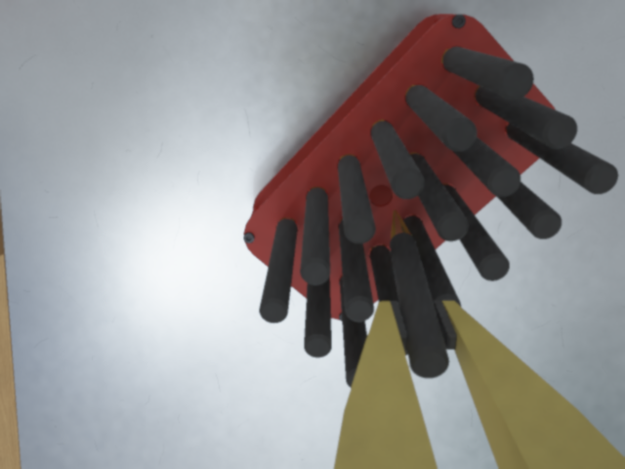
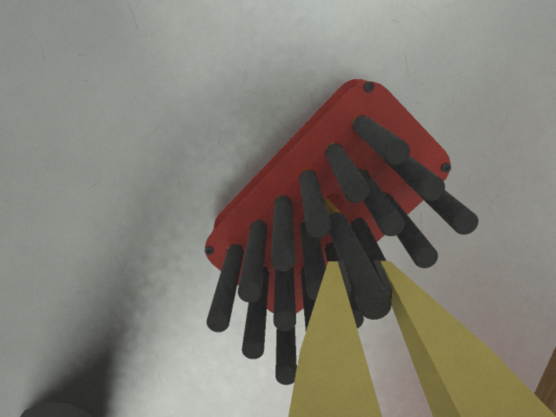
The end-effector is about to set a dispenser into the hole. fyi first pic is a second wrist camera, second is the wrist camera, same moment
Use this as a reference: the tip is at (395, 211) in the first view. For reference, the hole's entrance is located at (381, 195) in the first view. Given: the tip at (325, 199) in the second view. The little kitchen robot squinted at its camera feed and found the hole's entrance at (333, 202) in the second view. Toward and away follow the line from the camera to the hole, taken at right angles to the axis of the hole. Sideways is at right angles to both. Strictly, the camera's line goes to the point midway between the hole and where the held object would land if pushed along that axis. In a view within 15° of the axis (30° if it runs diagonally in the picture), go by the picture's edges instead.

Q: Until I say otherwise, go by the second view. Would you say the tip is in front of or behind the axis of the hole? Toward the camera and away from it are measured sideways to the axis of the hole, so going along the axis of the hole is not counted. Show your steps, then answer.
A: The second view: tip at (325, 199), hole at (333, 202)
The first view: tip at (395, 211), hole at (381, 195)
Let g be the gap along the axis, d the offset away from the second view's camera, and s the offset to the right in the second view
s ≈ -3.5 mm
In the second view it looks -3.0 mm out along the axis: 0.33 g + 0.94 d + 0.02 s = -3.0
In the first view it looks 8.0 mm out along the axis: 0.34 g - 0.94 d + 0.01 s = 8.0
Solving: g = 7.6 mm, d = -5.8 mm
Answer: in front
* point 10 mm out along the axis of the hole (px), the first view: (383, 203)
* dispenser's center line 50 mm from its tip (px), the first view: (407, 265)
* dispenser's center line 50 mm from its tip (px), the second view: (343, 236)
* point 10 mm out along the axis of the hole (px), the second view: (335, 208)
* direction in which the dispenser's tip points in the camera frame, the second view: [-0.04, -0.33, 0.94]
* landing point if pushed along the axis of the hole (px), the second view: (324, 194)
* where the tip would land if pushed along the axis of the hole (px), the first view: (392, 205)
